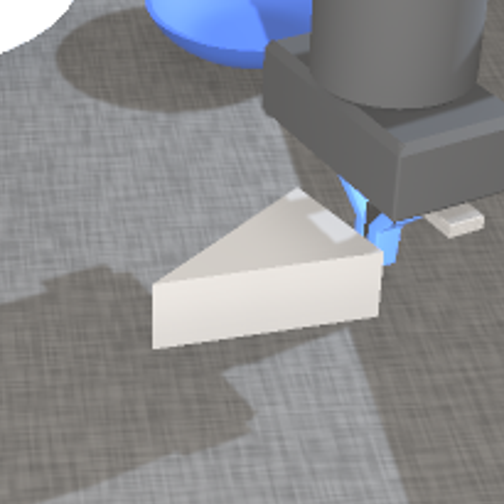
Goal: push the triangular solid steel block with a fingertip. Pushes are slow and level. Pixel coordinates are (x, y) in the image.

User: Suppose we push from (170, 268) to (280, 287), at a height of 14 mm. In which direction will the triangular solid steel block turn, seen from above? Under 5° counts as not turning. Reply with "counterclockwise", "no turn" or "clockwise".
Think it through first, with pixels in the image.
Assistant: In the image, it goes mostly right.
The center of mass is at (277, 272).
The push's line passes below the center of mass.
Pushing right, below the center of mass, turns it counterclockwise.
Answer: counterclockwise
